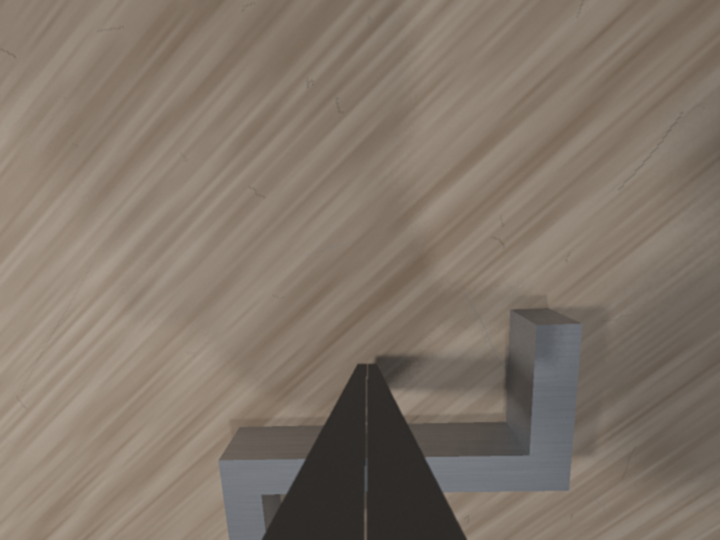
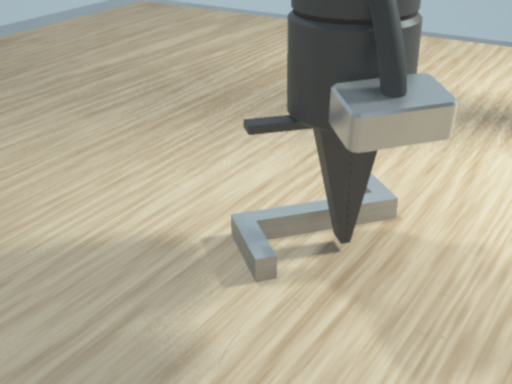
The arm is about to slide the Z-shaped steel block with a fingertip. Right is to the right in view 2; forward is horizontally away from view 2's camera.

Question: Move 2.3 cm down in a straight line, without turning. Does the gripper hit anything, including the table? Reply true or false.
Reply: true
